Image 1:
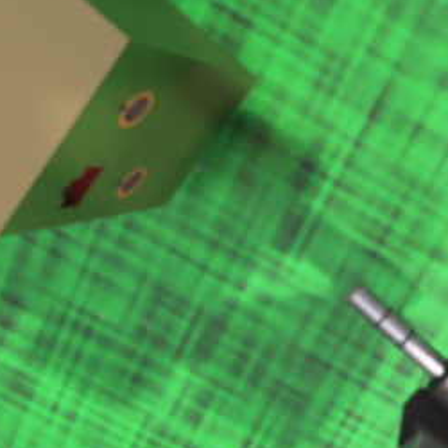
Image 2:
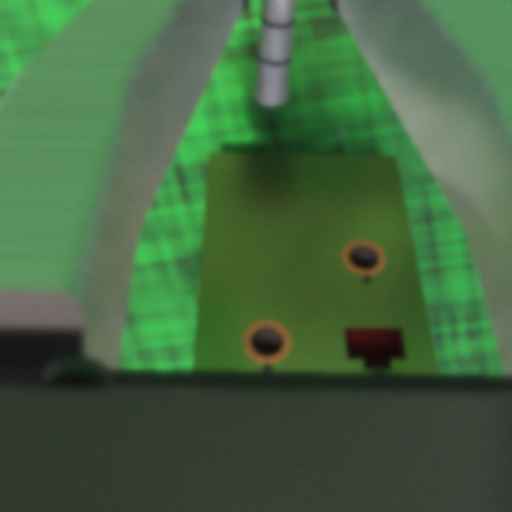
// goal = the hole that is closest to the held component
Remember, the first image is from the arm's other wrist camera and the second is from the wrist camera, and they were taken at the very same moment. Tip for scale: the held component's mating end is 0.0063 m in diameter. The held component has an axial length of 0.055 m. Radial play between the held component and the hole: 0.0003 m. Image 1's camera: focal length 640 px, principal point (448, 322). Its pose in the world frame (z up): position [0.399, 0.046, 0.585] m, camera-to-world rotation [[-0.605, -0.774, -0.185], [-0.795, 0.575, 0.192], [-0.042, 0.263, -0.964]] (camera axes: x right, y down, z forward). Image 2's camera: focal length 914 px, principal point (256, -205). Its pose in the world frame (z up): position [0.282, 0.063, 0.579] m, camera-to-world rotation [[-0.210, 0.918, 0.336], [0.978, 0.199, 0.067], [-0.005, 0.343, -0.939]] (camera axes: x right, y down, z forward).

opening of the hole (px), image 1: (136, 109)
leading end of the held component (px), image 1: (352, 290)
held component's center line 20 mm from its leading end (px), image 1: (413, 345)
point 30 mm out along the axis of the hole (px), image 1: (244, 200)
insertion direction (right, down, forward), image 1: [-0.75, -0.65, -0.14]
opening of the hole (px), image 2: (267, 341)
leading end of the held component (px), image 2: (270, 100)
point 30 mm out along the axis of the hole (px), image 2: (269, 230)
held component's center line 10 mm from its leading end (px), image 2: (274, 52)
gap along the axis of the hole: 61.6 mm
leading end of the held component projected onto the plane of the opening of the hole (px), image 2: (264, 343)
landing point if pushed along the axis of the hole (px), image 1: (137, 107)
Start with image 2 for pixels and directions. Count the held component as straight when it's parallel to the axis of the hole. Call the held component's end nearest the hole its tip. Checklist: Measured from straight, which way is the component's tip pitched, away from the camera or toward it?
The tip is pitched 5° toward the camera.
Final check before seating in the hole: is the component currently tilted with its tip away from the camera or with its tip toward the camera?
It is tilted with its tip 5° toward the camera.
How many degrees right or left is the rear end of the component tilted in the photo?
3° right.
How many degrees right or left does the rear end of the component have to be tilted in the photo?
3° left.
